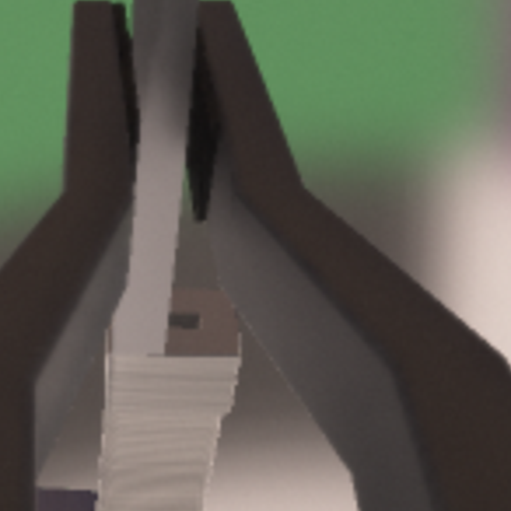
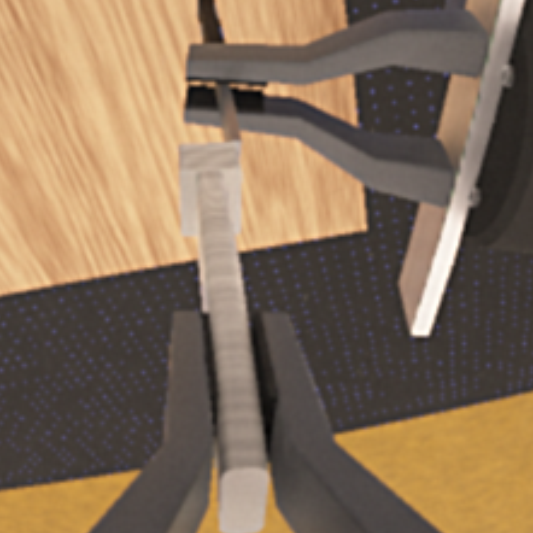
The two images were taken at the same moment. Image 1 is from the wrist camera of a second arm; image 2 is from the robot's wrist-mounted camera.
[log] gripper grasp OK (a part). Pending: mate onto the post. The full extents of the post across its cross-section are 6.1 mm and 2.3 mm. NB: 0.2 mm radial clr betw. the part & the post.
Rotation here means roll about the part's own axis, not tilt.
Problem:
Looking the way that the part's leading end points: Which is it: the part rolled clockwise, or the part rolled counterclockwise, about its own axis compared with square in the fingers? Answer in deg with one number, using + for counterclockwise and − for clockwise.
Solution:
4
